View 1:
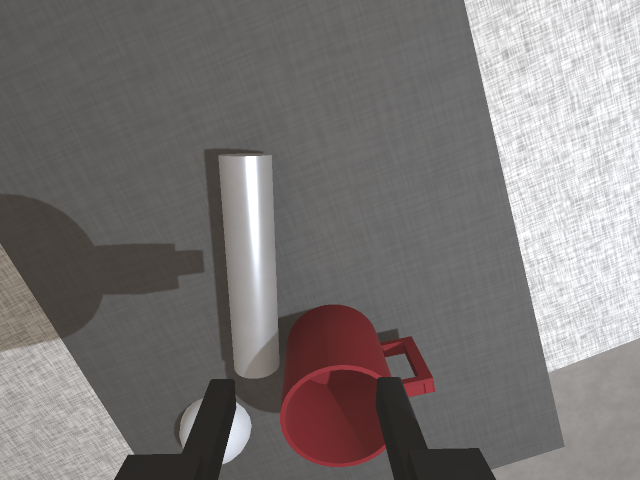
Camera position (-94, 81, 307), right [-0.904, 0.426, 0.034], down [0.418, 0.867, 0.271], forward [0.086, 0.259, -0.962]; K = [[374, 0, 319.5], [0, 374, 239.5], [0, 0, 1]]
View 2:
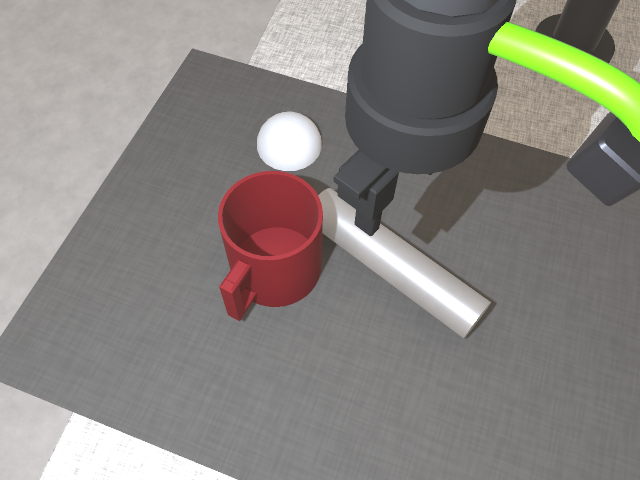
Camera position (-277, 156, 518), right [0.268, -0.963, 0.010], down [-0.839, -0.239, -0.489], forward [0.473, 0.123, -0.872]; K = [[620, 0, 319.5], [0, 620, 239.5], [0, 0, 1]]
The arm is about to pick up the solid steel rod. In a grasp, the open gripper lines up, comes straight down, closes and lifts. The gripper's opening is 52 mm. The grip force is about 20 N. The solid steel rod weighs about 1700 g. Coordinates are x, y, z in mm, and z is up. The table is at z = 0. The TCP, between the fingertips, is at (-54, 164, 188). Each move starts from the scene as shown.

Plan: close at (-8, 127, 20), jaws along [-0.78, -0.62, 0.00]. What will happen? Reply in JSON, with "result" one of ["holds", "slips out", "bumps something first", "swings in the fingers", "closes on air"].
{"result": "bumps something first"}

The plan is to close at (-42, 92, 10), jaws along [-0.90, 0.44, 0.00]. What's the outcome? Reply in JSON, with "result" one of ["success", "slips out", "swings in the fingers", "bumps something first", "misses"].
{"result": "swings in the fingers"}

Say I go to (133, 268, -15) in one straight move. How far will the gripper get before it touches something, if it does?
About 251 mm

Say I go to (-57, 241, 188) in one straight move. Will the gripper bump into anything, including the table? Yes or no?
No
